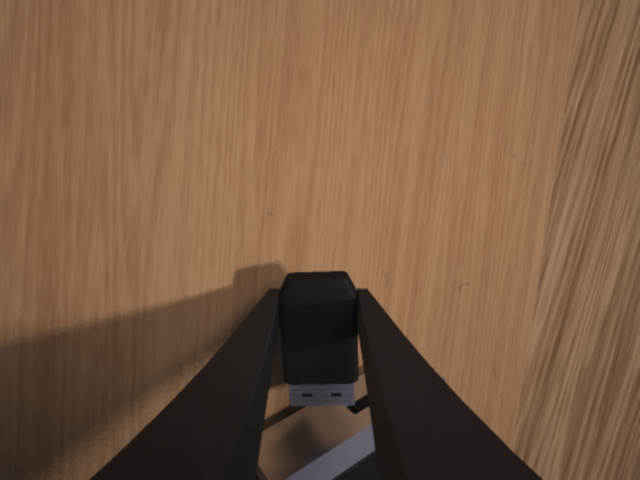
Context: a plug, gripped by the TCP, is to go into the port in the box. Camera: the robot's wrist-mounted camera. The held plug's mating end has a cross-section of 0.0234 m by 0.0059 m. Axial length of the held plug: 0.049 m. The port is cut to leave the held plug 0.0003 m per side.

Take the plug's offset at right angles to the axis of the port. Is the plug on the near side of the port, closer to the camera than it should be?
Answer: Yes
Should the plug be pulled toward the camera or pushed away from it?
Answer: pushed
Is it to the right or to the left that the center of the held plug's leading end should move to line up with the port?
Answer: Right
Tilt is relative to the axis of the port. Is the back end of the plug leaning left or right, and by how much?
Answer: Right, 10°
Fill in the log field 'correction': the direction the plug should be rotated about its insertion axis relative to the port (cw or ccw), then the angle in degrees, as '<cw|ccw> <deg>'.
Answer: ccw 32
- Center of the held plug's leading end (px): [322, 401]
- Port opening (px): [374, 395]
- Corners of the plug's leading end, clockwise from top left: [290, 396], [354, 395], [355, 405], [289, 406]
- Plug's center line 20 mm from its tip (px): [320, 352]
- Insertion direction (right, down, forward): [0.21, 0.94, 0.28]
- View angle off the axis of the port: 53°
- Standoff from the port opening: 11.0 mm
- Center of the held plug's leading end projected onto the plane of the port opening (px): [328, 425]
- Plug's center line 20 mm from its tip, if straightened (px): [310, 353]
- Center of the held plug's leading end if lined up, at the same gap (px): [369, 372]
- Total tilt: 10°
